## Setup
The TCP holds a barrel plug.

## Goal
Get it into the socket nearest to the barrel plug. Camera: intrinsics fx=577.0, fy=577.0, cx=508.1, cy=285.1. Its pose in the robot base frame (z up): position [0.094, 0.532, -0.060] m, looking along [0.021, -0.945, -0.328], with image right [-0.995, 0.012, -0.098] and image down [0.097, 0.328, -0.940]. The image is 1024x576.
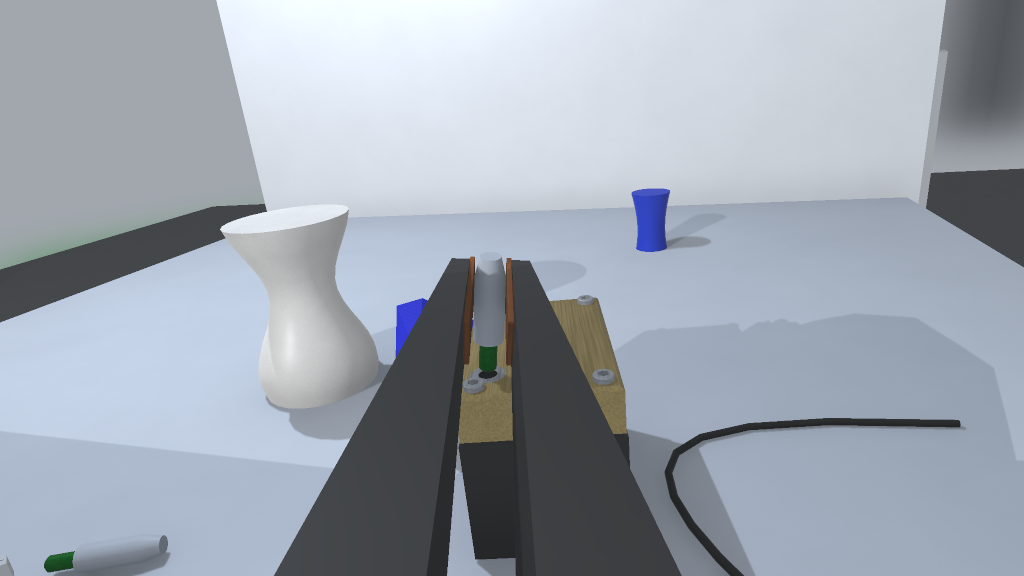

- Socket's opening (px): (487, 374)
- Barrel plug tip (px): (487, 368)
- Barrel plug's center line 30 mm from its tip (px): (490, 282)
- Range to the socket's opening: 18.2 cm
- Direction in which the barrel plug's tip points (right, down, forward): [-0.04, 0.89, 0.45]
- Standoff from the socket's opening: 2.0 mm
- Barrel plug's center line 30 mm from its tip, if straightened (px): (476, 277)
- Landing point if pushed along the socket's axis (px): (488, 374)
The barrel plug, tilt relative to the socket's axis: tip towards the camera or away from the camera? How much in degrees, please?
Away, 8.5°
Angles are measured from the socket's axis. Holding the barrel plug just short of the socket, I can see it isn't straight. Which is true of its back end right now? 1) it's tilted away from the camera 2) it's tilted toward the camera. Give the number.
2
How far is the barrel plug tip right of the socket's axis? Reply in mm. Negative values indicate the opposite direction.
0.2
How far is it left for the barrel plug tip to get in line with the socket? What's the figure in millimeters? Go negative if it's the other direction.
0.2
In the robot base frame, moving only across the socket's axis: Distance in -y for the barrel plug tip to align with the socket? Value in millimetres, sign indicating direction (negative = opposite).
0.1
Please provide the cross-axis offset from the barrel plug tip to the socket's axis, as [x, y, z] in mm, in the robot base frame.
[0.2, -0.1, 0.0]
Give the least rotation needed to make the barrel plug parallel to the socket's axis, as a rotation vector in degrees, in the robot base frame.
[8, 8, 0]
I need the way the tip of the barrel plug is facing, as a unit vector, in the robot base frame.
[0.13, -0.14, -0.98]
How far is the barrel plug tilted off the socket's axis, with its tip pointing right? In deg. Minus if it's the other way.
-7.1
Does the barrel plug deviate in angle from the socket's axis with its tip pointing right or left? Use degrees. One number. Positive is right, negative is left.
-7.1
